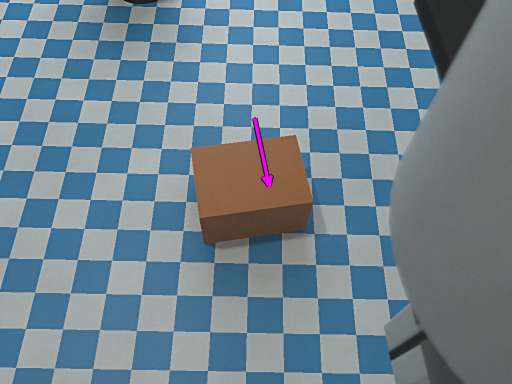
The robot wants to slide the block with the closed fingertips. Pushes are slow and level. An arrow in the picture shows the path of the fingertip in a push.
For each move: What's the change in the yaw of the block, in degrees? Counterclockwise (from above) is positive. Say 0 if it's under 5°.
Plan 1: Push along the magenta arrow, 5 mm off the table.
-29
